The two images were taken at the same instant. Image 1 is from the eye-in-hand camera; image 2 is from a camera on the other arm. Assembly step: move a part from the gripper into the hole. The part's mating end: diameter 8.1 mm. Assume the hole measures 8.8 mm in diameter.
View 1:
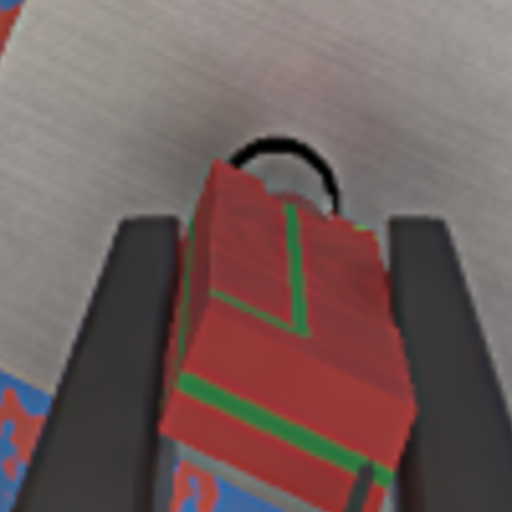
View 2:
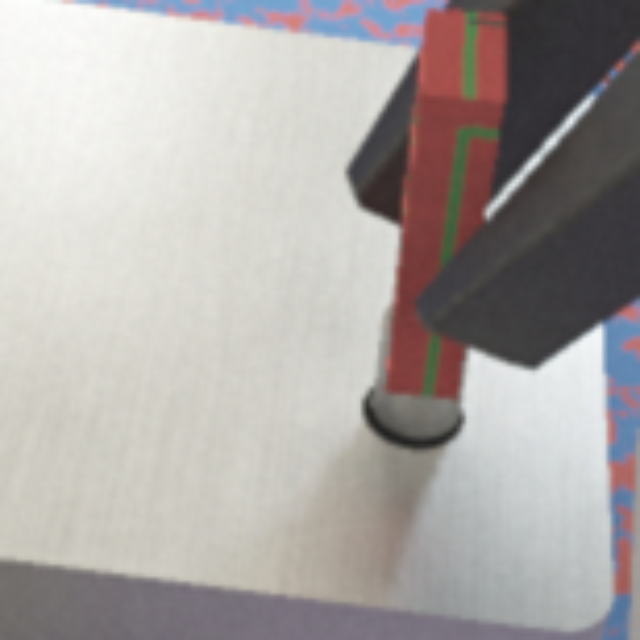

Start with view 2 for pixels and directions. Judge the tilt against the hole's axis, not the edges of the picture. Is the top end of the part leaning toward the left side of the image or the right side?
Left side

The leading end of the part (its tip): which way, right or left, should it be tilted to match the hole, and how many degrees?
Left, 2°

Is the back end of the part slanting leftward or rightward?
It slants leftward.
